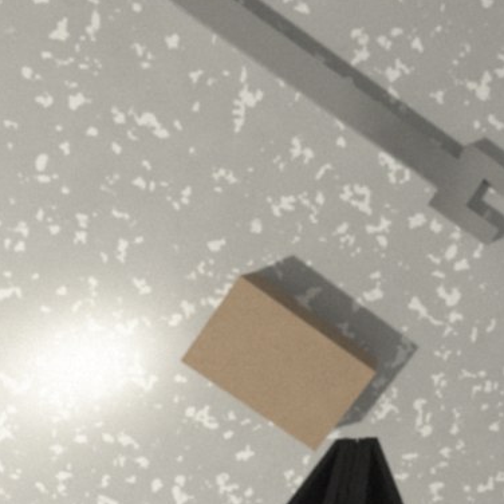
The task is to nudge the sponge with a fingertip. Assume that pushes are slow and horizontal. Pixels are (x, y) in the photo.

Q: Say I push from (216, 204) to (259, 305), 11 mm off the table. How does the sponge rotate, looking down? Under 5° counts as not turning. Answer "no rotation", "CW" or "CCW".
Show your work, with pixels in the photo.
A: In the photo, it goes mostly down.
The center of mass is at (284, 360).
The push's line passes through the center of mass.
Pushing down, through the center of mass, slides it with almost no turn.
Answer: no rotation
